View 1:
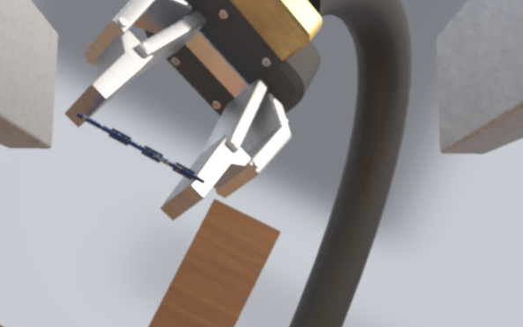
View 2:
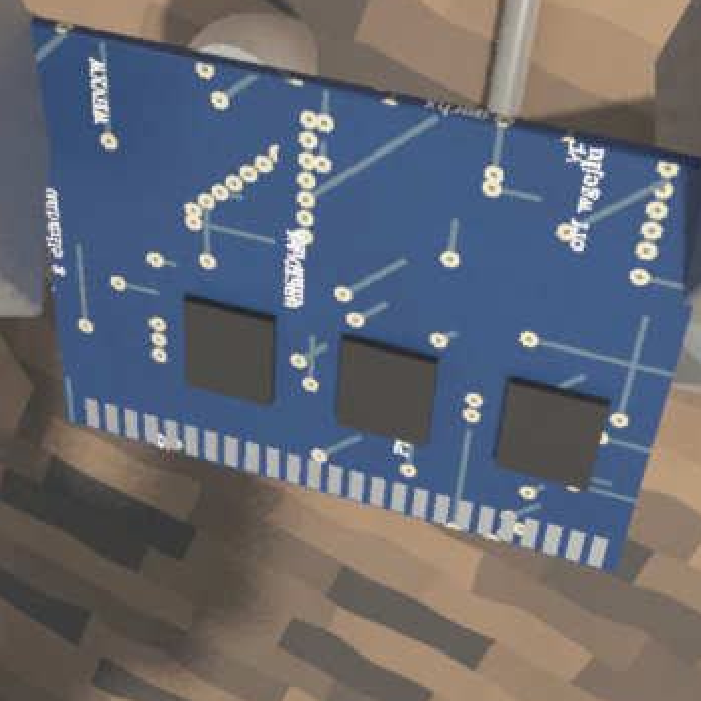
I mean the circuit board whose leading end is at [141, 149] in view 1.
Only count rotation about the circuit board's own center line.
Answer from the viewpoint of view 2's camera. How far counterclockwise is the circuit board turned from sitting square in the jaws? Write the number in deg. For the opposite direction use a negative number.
-17
